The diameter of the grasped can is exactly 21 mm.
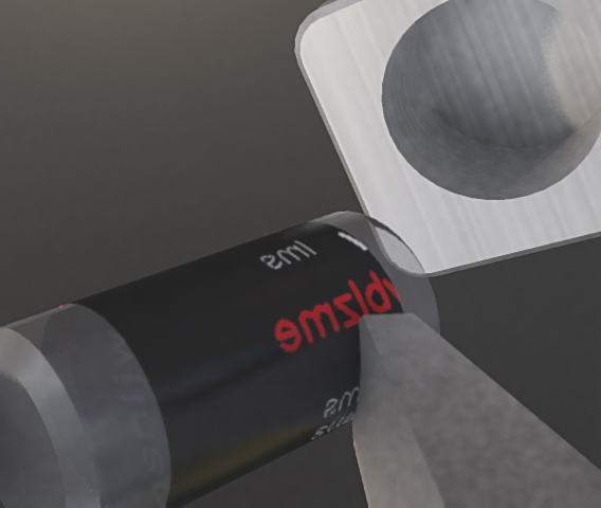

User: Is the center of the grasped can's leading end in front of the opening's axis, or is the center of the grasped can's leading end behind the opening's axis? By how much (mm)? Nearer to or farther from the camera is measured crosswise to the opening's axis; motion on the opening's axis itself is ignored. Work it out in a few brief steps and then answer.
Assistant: Leading end at (374, 299), opening at (488, 100)
Gap along the axis ≈ 43.2 mm
Pushed straight in, it lands at (453, 159)
Its miss has a component of 68.0 px away from the viewer
Scale that way ≈ 6.78 px/mm
Offset = 68.0 / 6.78 = 10.0 mm
Answer: 10.0 mm behind
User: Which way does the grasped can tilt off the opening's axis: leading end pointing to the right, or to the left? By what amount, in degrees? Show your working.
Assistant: Leading end at (374, 299)
30 mm back along its center line: (155, 391)
If it were straight, that would be at (283, 461)
The difference has a component of 149.5 px to the left
At about 11.16 px/mm, that's 149.5 / 11.16 = 13.4 mm
Its back end leans asin(13.4 / 30) = 27° that way, so its leading end points to the right
Answer: 27 deg right
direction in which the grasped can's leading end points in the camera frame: [0.81, -0.26, 0.53]
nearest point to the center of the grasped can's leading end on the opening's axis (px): (416, 229)
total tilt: 28 deg
